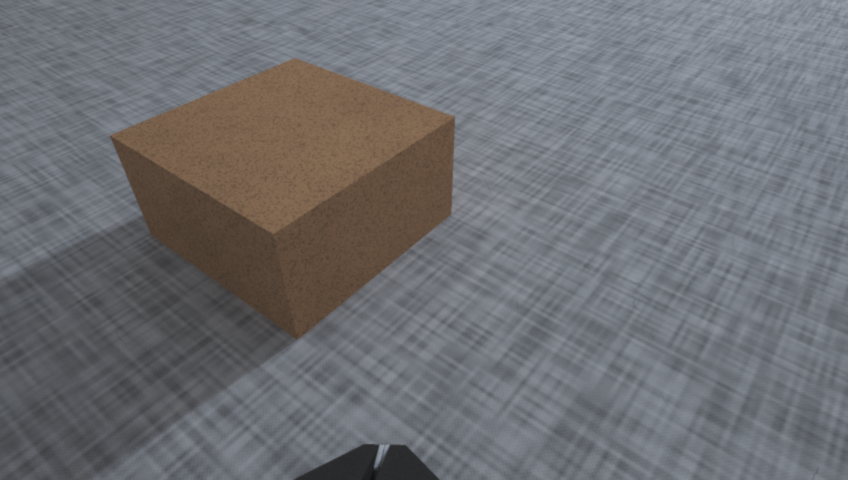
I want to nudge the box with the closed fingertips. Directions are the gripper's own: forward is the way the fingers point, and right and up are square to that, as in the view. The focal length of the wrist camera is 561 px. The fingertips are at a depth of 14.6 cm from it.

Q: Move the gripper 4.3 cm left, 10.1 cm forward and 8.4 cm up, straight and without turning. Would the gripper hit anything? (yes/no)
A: yes

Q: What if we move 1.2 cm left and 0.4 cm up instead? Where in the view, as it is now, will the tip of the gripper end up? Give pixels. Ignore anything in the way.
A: [338, 440]

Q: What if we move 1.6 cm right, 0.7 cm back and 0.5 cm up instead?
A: [448, 450]
